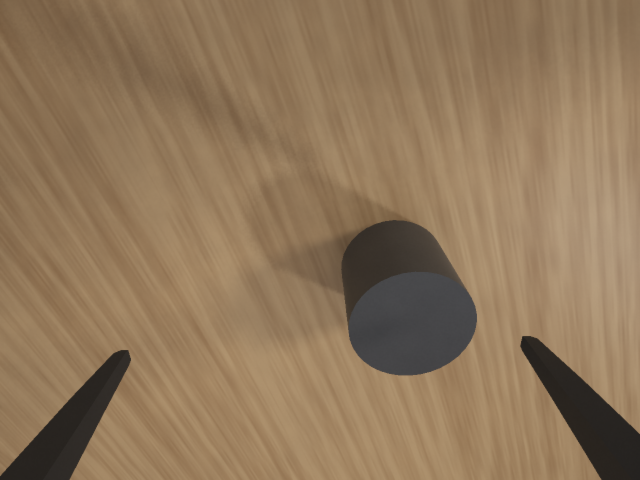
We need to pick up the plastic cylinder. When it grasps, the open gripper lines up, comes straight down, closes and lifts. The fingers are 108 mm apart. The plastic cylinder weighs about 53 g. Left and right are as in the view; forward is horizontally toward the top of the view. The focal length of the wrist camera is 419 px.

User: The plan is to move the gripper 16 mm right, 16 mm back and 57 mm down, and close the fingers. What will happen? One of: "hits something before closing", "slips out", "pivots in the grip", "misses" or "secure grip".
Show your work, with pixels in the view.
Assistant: Open fingertips: (230, 291) and (490, 281)
Their height above the table: 6 mm
Way in: clear.
The fingers overlap it by 34 mm from their tips.
Width at the pads: 42 mm
Once gripped, the pads press on it about 5° from head-on.
Weight: about 53 g
Center of mass: (401, 293), 5 mm horizontally from the middle of where it's gripped
The pads can hold that.
Answer: secure grip
